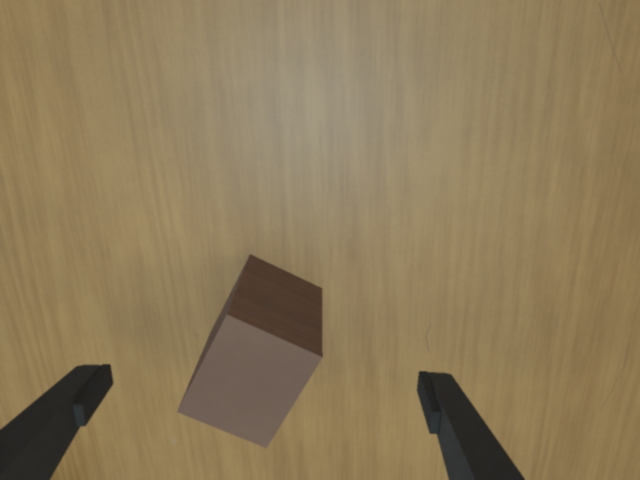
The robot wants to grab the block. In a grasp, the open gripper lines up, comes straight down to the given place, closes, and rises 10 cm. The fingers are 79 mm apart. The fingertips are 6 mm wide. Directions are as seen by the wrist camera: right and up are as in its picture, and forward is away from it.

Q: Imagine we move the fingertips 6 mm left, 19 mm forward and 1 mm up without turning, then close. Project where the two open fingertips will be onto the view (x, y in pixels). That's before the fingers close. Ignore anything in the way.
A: (118, 351) and (382, 357)

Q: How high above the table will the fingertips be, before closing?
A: 28 mm

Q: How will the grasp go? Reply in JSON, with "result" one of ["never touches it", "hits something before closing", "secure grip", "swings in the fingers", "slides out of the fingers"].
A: {"result": "secure grip"}

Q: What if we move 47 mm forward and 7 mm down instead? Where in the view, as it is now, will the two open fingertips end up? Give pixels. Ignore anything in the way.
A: (170, 356) and (390, 361)

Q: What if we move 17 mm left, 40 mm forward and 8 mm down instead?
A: (113, 364) and (342, 369)
